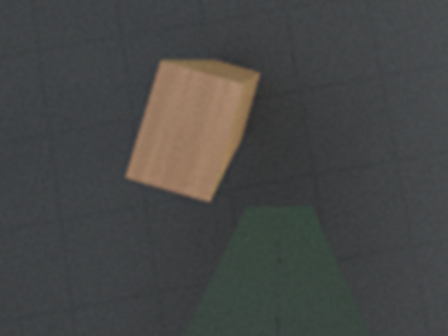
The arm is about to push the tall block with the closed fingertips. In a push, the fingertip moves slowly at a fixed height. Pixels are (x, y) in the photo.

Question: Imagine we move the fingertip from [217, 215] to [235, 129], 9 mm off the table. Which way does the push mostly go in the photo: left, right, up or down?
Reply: up

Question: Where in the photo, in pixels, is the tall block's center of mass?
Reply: [211, 110]

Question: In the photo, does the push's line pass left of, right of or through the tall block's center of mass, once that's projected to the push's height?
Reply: Right of it

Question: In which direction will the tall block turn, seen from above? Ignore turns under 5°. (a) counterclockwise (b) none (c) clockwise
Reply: a
